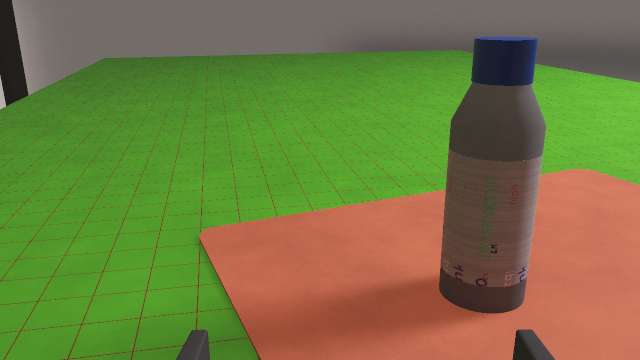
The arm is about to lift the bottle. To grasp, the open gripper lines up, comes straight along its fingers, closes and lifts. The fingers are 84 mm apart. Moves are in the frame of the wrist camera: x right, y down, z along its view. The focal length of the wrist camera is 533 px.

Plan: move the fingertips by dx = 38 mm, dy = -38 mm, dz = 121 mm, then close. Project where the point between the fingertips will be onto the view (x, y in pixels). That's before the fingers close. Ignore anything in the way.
(417, 196)

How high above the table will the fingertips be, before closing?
56 mm

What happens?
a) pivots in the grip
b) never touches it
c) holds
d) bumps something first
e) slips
d
